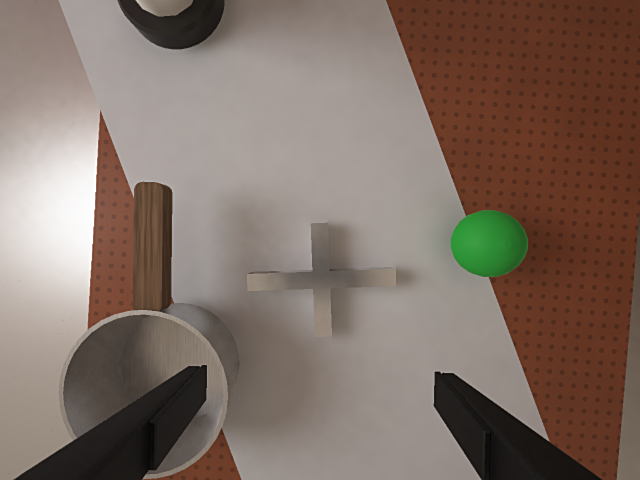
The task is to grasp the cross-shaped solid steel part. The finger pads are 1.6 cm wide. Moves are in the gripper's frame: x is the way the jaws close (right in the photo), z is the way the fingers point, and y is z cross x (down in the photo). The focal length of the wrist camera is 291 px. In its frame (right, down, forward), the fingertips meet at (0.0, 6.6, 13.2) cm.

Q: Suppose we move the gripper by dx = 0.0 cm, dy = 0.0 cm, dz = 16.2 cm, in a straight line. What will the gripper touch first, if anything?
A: The table

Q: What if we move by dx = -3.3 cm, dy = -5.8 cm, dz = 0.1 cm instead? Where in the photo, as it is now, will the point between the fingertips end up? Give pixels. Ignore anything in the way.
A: (251, 256)

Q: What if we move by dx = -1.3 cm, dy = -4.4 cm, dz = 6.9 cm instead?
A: (303, 270)
